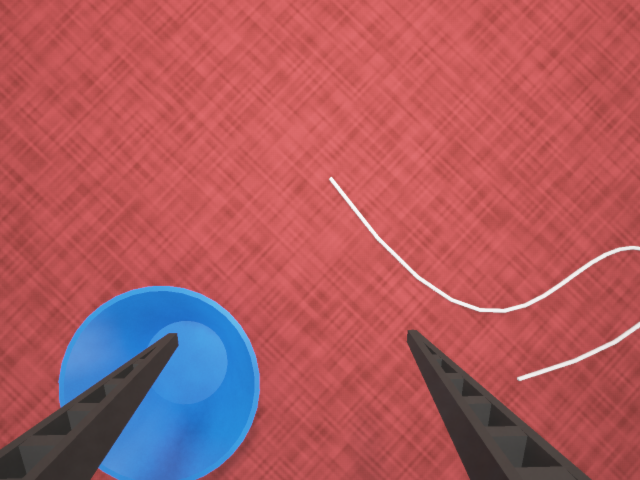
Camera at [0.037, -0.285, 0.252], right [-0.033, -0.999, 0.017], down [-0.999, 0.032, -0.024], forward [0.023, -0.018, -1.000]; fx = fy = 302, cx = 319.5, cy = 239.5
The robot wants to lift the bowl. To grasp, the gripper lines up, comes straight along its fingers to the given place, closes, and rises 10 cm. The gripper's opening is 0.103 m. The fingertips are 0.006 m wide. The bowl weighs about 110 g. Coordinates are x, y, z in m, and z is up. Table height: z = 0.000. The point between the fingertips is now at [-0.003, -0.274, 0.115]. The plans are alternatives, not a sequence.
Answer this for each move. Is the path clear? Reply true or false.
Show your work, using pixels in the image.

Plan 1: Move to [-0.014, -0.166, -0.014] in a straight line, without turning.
Path of the gripper's tip: [293, 337] to [180, 310]
Height above the table: 0.115 m to -0.014 m
After 0.109 m, a finger hits the bowl at [126, 314].
Answer: false

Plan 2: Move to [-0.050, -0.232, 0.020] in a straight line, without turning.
Path of the gripper's tip: [293, 337] to [248, 364]
Height above the table: 0.115 m to 0.020 m
Nothing is in the way.
Answer: true

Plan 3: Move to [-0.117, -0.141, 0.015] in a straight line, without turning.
Path of the gripper's tip: [293, 337] to [133, 455]
Height above the table: 0.115 m to 0.015 m
After 0.140 m, a finger hits the bowl at [245, 433].
Answer: false

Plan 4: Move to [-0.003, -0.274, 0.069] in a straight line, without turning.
Path of the gripper's tip: [293, 337] to [298, 314]
Height above the table: 0.115 m to 0.069 m
Nothing is in the way.
Answer: true

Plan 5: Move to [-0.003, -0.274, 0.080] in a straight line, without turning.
Path of the gripper's tip: [293, 337] to [297, 319]
Height above the table: 0.115 m to 0.080 m
Nothing is in the way.
Answer: true
